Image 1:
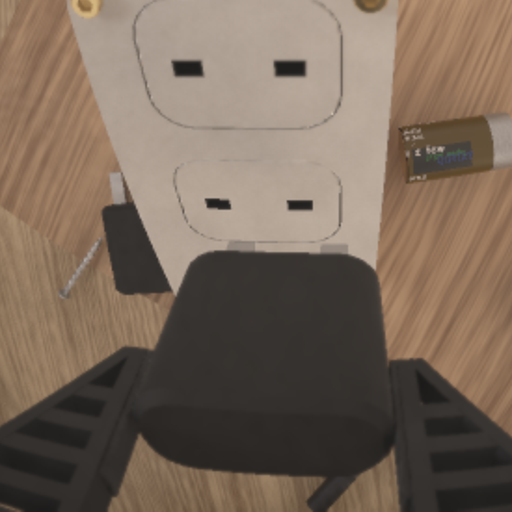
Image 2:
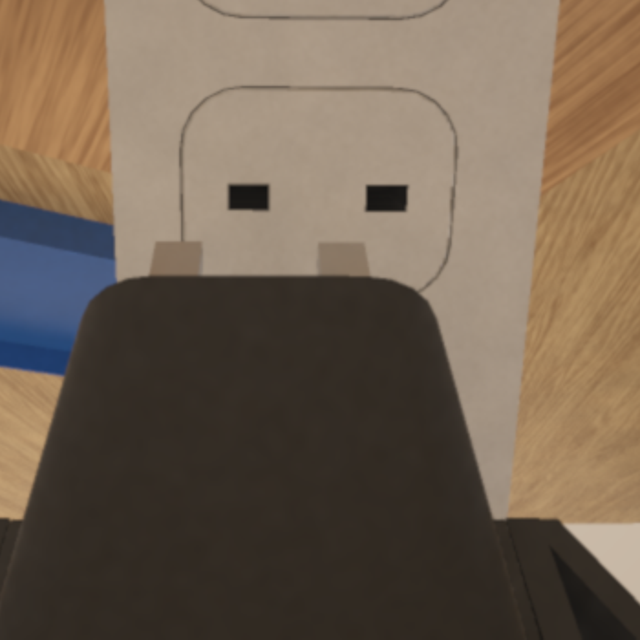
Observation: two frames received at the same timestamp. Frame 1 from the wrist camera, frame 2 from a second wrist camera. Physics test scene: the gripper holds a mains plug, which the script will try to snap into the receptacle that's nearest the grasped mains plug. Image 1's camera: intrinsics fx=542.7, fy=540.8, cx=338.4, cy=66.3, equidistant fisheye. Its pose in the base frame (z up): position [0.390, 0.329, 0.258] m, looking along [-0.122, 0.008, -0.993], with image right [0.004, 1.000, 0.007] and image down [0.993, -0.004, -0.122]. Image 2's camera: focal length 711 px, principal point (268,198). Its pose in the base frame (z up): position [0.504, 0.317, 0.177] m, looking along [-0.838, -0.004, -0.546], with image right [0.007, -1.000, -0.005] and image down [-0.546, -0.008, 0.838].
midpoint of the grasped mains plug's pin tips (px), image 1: (288,248)
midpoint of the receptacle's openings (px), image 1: (258,205)
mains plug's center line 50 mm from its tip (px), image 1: (264,410)
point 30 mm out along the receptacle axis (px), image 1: (247,303)
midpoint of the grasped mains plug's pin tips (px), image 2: (260,250)
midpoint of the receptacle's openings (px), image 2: (317,197)
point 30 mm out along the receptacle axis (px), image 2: (335,257)
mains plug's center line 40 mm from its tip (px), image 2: (258,528)
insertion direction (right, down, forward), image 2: [0.00, -0.23, 0.97]
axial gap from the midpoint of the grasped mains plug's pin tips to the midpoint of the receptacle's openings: 16 mm
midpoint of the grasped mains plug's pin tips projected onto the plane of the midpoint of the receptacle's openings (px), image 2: (261,219)
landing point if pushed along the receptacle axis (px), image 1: (291,196)
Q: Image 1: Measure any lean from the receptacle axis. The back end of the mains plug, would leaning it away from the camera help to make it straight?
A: Yes
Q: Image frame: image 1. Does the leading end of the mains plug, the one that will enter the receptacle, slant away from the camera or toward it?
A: away
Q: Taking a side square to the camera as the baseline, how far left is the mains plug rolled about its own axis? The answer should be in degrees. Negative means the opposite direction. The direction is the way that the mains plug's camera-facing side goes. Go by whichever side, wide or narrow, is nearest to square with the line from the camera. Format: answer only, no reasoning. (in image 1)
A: 9.3
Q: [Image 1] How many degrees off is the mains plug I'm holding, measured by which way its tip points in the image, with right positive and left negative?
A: 3.5°
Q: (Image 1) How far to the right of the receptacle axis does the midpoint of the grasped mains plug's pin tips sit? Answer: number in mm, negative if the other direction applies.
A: 8
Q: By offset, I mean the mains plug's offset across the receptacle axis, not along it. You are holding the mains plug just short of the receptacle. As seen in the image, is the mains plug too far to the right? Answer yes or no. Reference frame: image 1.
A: Yes
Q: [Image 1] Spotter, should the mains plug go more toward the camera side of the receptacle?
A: No
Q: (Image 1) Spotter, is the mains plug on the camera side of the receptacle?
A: Yes
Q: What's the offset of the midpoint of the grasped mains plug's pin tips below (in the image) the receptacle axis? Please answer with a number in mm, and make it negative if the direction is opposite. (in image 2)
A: 4
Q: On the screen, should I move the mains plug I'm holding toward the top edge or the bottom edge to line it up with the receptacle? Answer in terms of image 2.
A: top
